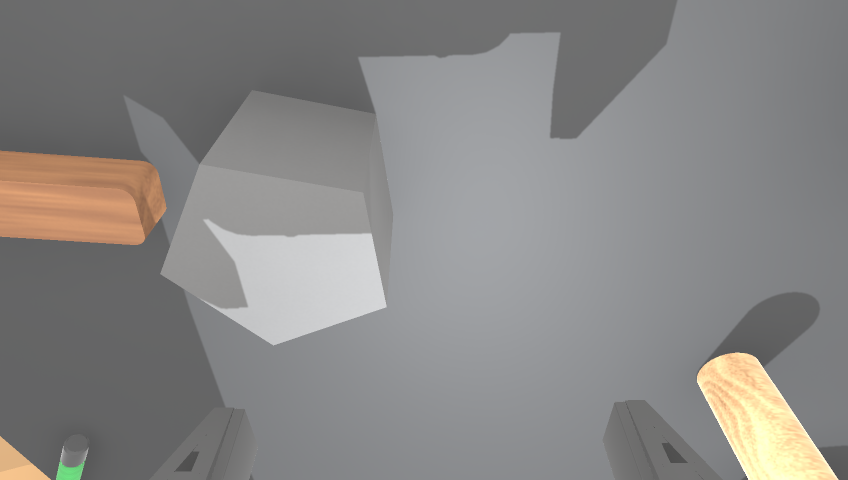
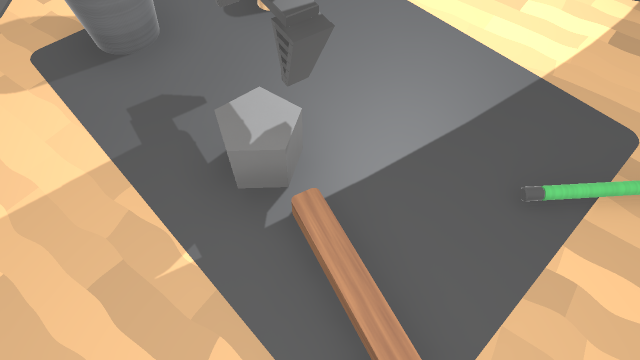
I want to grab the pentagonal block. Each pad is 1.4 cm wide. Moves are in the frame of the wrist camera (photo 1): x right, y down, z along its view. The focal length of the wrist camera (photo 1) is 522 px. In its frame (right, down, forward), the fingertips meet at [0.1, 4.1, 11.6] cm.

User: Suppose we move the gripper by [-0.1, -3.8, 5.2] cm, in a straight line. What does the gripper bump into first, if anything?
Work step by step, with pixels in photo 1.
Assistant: Path of the gripper's tip: [429, 423] to [426, 247]
Height above the table: 7.1 cm to 0.6 cm
After 2.9 cm, a finger hits the pentagonal block at [273, 313].
Answer: The pentagonal block

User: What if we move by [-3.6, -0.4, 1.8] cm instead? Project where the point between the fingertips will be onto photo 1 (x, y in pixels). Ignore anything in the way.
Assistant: [288, 383]

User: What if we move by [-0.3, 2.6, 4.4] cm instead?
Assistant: [418, 459]
